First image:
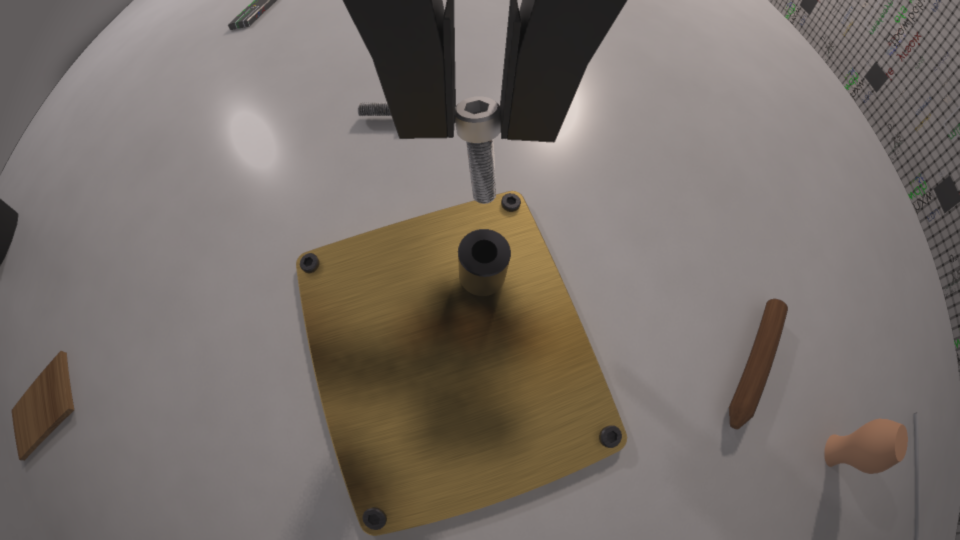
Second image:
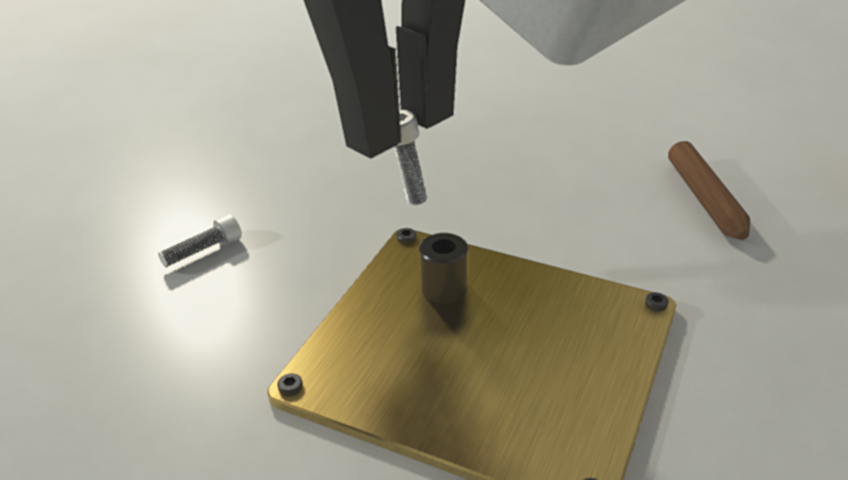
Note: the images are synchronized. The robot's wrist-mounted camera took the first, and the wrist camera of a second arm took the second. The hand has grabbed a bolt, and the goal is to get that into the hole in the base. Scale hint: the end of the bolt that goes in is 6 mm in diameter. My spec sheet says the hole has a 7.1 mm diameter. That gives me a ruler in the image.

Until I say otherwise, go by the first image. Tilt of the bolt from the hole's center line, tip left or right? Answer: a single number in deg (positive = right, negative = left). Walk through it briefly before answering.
Tip at (484, 195)
20 mm back along its center line: (479, 132)
If it were straight, that would be at (488, 140)
The difference has a component of 10.5 px left
At about 4.84 px/mm, that's 10.5 / 4.84 = 2.2 mm
Its tail end leans asin(2.2 / 20) = 6° that way, so its tip points right
Answer: 6
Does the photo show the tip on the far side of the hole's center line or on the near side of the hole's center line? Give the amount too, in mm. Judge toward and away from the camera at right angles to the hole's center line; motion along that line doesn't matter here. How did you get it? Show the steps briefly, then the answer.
The first image: tip at (484, 195), hole at (484, 251)
The second image: tip at (417, 200), hole at (443, 246)
Let g be the gap along the axis, d the offset away from the first image's camera, and s the offset to the right in the first image
s ≈ -1.2 mm
In the first image it looks 13.9 mm out along the axis: 0.44 g + 0.9 d + 0.01 s = 13.9
In the second image it looks 13.3 mm out along the axis: 0.79 g + 0.46 d + 0.41 s = 13.3
Solving: g = 11.8 mm, d = 9.7 mm
Answer: far side, 9.7 mm
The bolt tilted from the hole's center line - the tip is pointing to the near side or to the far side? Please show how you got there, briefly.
If it were straight, the bolt would be seen about 35° from end-on
It's seen about 43° from end-on
Its tail end leans 43 - 35 = 8° to the far side, so its tip points to the near side
Answer: near side
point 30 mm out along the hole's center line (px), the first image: (491, 183)
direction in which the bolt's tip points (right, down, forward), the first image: [0.07, 0.51, 0.86]
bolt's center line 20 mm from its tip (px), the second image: (403, 139)
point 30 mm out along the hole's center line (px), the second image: (442, 157)
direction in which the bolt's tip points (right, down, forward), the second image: [0.19, 0.79, 0.58]
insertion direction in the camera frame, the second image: [0.02, 0.79, 0.61]
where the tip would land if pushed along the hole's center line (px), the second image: (418, 233)
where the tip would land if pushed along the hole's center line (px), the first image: (482, 220)
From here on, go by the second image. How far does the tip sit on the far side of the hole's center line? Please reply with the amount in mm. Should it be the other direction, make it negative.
6.4
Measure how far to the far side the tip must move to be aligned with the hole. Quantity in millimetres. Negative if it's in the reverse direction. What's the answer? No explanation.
-6.4
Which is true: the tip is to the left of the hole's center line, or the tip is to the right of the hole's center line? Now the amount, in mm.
left, 7.2 mm
